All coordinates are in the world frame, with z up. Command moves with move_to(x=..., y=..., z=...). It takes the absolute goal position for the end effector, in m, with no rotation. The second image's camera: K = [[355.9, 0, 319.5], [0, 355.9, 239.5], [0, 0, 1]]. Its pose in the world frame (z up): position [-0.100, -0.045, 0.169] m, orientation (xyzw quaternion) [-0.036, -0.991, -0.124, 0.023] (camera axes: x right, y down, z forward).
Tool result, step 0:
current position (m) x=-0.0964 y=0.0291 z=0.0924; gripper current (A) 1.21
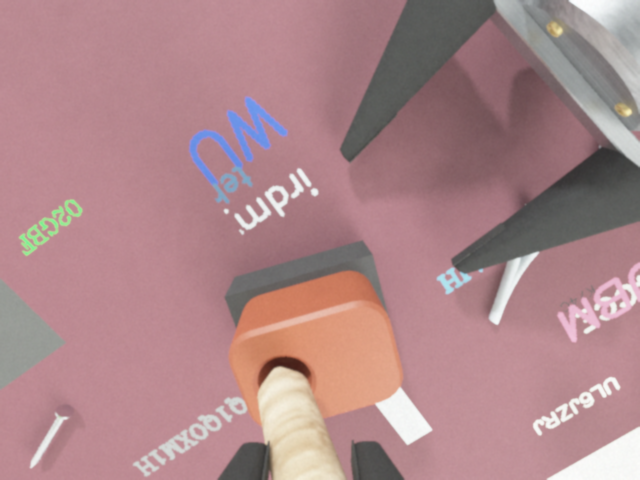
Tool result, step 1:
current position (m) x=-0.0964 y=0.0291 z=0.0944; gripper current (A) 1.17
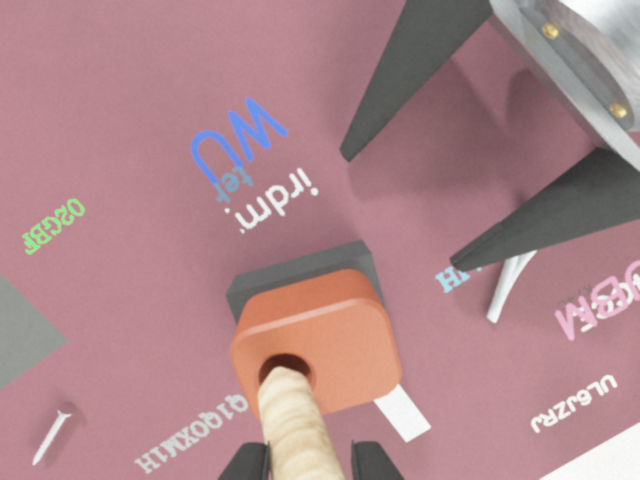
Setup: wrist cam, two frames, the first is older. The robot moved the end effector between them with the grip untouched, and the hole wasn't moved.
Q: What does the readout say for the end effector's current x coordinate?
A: -0.0964 m

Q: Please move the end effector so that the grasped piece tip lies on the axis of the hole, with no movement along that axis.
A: move_to(x=-0.0981, y=0.0332, z=0.0944)
